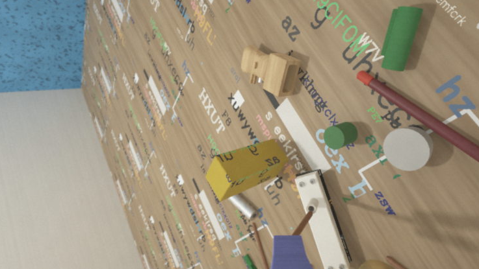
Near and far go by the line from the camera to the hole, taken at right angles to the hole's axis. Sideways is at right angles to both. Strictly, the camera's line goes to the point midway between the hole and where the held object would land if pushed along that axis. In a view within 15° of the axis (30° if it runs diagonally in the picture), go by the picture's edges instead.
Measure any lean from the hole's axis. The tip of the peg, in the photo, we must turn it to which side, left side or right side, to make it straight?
left
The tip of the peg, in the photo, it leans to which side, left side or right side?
right
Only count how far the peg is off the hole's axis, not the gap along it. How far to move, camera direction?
2 mm toward the camera.
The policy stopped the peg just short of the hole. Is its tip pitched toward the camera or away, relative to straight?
Its tip is pitched toward the camera.
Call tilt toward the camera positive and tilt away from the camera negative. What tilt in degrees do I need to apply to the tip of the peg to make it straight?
-10.7°
